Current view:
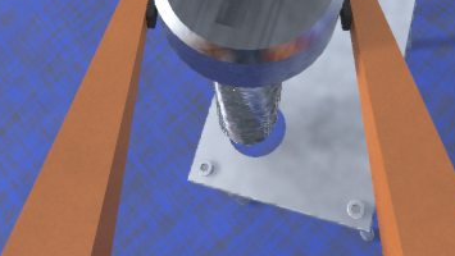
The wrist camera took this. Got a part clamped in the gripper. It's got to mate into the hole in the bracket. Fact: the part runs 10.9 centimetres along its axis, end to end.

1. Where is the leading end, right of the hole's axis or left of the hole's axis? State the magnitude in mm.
left, 0.3 mm

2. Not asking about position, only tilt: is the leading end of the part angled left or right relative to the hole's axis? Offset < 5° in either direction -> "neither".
left

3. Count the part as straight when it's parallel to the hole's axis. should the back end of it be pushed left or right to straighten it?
left

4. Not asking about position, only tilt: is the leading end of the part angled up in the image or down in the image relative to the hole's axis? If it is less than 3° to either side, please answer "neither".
neither

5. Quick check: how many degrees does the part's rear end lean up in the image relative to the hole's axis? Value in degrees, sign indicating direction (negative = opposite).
-1.2
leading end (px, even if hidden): (247, 116)
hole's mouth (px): (256, 127)
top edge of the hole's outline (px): (255, 98)
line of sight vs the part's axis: 15.0°
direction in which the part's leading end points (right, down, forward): [0.02, 0.45, 0.89]
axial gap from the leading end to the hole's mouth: 13.4 mm
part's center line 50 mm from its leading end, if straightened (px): (208, 66)
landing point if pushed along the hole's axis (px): (255, 127)
